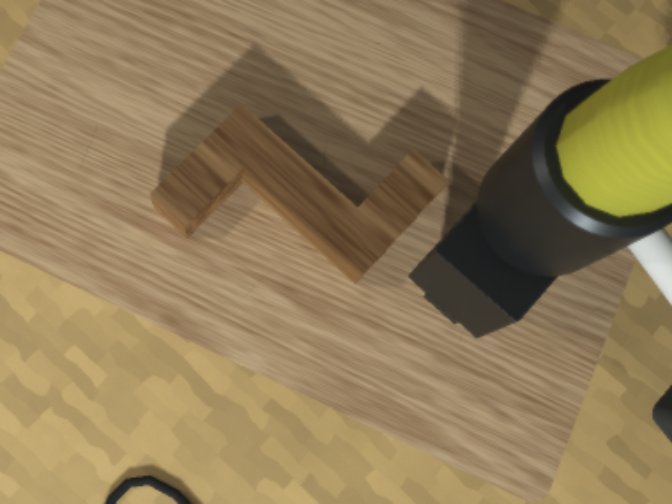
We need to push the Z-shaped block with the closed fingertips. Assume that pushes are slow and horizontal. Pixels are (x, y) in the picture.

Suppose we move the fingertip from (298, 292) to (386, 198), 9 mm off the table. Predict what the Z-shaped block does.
It slides, and turns counterclockwise by about 40° (seen from above).
